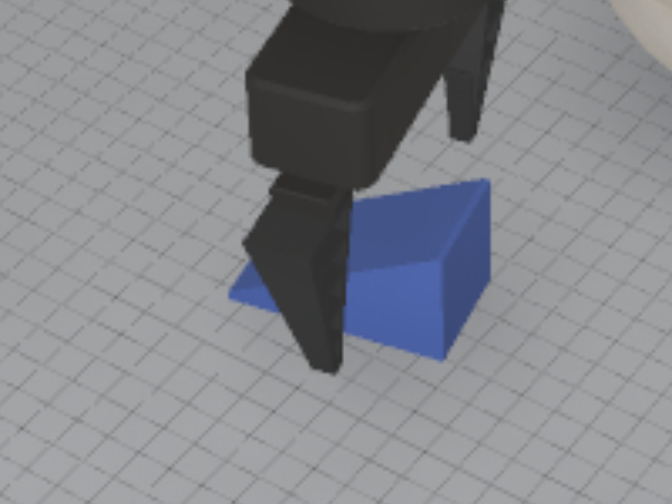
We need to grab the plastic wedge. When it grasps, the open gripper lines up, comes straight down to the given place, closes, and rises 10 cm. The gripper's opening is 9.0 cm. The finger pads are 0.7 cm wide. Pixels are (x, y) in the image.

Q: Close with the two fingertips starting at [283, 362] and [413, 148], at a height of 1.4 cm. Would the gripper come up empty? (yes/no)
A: no
